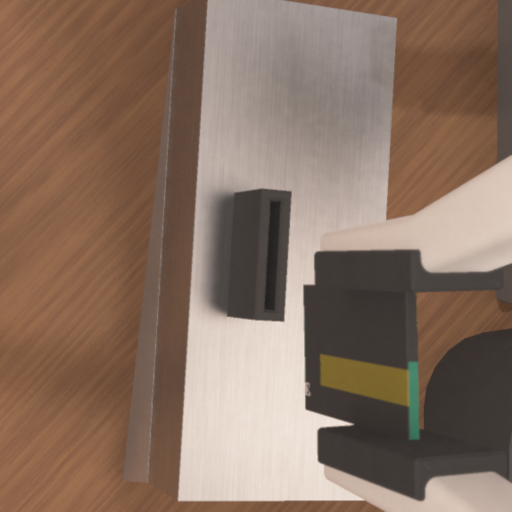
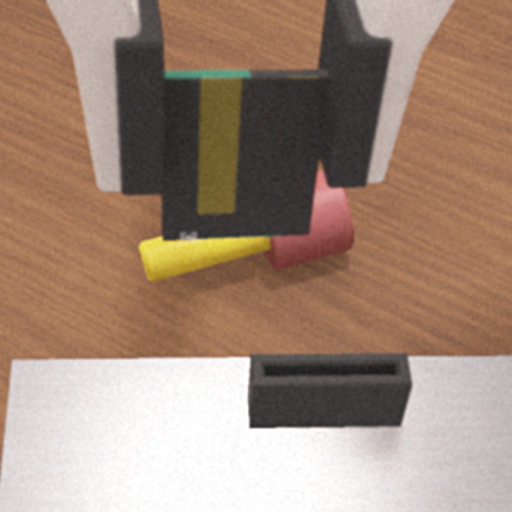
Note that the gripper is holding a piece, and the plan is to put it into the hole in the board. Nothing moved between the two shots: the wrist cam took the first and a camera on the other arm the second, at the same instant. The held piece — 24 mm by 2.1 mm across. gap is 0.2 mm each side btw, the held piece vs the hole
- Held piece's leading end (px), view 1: (308, 346)
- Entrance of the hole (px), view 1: (273, 255)
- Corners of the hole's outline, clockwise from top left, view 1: (271, 200), (282, 201), (275, 310), (265, 309)
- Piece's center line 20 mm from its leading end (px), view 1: (369, 357)
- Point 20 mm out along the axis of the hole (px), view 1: (322, 254)
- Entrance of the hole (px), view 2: (331, 368)
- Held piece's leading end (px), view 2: (236, 234)
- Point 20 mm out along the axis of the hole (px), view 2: (345, 295)
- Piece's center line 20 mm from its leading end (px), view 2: (242, 139)
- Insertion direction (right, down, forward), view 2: [-0.15, 0.63, 0.76]
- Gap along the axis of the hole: 27.5 mm
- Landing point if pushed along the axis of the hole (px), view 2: (229, 340)
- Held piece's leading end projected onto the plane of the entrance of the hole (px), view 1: (242, 335)
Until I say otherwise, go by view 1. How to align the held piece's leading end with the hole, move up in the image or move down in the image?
Up
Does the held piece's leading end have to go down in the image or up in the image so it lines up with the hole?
Up
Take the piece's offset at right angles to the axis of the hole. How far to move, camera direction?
6.3 mm away from the camera.
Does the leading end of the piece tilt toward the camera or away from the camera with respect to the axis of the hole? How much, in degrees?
Away, 1°
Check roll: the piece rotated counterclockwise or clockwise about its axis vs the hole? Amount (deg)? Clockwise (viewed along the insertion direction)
Counterclockwise, 5°
